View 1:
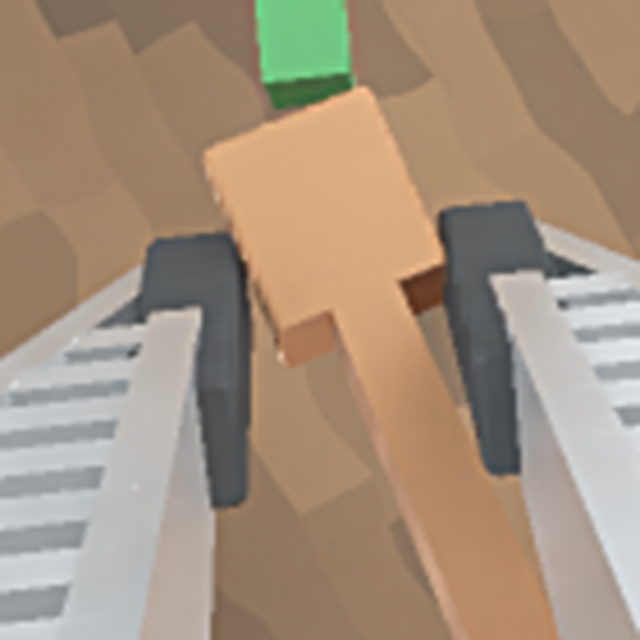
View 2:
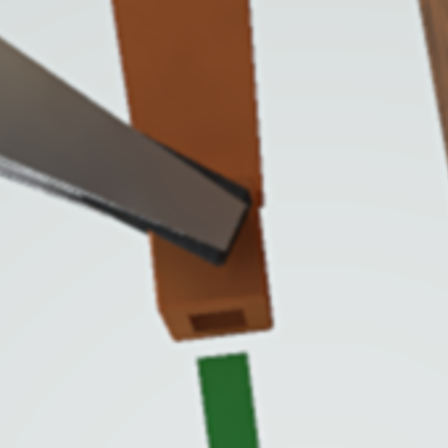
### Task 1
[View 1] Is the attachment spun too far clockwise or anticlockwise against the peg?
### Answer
clockwise

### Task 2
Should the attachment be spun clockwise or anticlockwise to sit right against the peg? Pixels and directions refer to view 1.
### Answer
anticlockwise

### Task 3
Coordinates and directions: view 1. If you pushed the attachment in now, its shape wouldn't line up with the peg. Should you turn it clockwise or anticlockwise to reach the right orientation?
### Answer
Turn it anticlockwise.

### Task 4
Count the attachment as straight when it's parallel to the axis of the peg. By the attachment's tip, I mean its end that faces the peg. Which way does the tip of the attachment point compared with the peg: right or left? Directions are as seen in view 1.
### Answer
Left

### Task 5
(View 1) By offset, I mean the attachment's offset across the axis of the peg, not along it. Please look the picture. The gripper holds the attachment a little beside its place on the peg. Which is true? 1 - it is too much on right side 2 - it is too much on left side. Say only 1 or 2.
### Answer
2
